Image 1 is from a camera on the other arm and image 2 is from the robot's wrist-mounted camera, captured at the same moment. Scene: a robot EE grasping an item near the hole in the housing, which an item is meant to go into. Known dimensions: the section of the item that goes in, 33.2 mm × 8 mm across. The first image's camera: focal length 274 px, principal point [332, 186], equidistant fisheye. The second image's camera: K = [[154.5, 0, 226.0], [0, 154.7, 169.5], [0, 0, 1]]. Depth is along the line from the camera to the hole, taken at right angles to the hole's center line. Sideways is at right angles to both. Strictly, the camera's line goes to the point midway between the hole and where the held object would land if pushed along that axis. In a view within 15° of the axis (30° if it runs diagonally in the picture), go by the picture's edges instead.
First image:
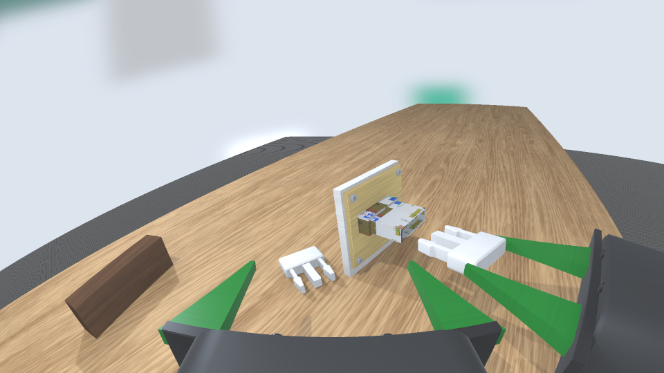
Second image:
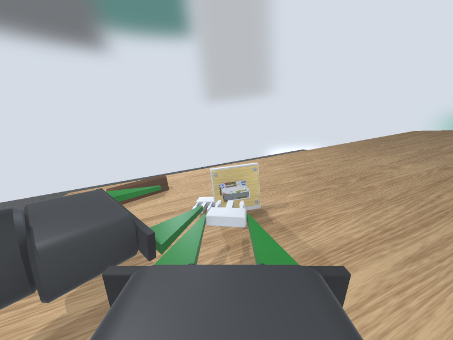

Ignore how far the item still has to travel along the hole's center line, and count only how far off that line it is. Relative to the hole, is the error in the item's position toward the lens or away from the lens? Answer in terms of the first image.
Toward the lens
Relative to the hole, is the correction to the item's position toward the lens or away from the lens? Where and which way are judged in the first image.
Away from the lens
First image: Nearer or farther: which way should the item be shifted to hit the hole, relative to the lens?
Farther
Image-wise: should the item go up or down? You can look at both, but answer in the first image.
Up
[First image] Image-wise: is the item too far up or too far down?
Too far down
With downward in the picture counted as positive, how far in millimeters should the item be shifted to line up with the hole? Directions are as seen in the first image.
-4.7 mm
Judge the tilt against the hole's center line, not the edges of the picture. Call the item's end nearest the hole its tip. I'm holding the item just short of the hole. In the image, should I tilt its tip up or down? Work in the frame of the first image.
Down
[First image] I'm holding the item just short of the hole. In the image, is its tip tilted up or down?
Up
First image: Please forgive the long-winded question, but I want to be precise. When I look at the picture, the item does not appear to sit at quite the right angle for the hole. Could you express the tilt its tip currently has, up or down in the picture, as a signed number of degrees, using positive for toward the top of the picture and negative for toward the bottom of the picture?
+2°
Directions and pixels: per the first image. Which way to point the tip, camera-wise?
Toward the camera.
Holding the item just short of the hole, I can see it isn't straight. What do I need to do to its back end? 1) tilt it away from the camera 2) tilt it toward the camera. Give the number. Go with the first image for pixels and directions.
1
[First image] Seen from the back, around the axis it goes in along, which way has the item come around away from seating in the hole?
Clockwise
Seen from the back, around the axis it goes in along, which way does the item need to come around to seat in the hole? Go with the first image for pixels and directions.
Counterclockwise
